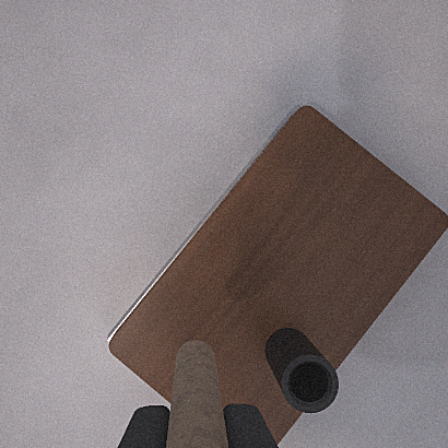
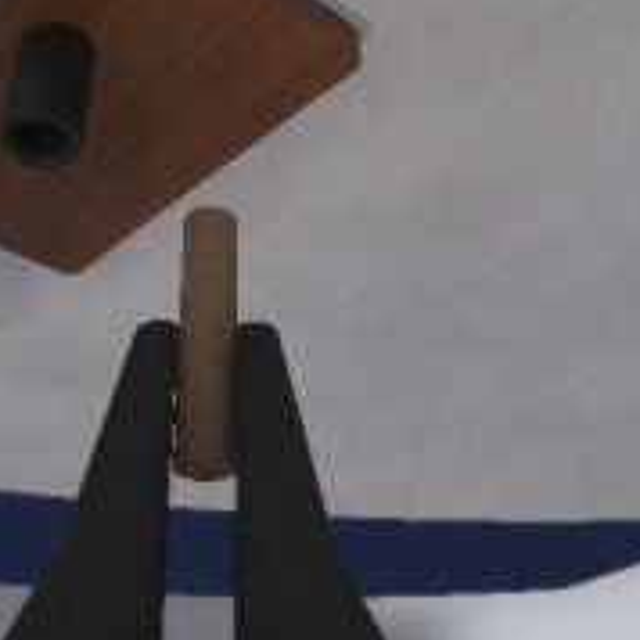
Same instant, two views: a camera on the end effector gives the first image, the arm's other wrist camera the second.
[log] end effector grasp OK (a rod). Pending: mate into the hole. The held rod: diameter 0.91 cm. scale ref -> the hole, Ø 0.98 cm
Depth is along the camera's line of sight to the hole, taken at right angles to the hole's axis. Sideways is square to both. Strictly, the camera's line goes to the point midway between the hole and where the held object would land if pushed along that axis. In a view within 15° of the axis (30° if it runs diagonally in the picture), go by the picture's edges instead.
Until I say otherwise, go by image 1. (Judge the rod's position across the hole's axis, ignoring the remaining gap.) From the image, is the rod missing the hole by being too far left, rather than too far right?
Yes
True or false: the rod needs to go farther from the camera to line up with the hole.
True
